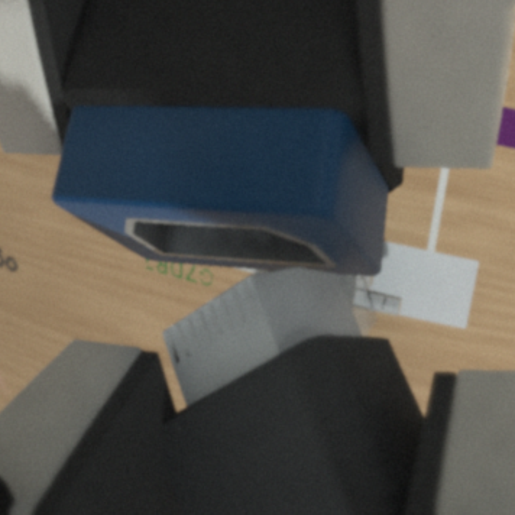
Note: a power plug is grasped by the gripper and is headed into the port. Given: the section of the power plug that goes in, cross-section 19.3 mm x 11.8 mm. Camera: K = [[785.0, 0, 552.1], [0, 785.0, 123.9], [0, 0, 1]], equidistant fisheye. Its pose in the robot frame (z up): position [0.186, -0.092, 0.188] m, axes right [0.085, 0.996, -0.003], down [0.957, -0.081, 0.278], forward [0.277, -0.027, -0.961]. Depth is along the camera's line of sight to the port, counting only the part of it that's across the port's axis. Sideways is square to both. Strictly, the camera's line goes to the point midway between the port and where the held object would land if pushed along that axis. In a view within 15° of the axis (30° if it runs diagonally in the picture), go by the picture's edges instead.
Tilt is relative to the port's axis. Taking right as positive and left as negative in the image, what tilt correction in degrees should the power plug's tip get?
25.4°
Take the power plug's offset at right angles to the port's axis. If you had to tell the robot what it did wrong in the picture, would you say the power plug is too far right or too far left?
I'd say it's too far right.
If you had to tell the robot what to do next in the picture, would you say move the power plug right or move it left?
I'd say move it left.
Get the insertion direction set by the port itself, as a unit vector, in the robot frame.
[-0.76, 0.08, -0.65]
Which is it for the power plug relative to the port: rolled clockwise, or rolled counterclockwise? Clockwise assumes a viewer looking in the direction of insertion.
Counterclockwise
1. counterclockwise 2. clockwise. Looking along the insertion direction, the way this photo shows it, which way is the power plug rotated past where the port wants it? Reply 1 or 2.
1
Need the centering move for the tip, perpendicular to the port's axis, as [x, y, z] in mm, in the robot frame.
[-4.3, 0.2, 5.1]
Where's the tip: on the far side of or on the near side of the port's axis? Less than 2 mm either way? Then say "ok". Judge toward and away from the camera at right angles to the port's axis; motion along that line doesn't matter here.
Far side
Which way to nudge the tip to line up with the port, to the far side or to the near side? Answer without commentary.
Near side
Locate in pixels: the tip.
(239, 307)
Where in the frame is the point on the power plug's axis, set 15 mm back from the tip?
(289, 438)
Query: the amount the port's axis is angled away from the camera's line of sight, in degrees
76.6
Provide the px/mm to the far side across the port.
2.3
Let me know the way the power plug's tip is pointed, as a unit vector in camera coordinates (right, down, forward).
[-0.45, -0.81, 0.37]
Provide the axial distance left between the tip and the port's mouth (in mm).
5
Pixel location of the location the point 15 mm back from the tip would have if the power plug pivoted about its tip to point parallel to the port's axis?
(225, 446)
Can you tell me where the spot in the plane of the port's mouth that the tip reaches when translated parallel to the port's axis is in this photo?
(245, 260)
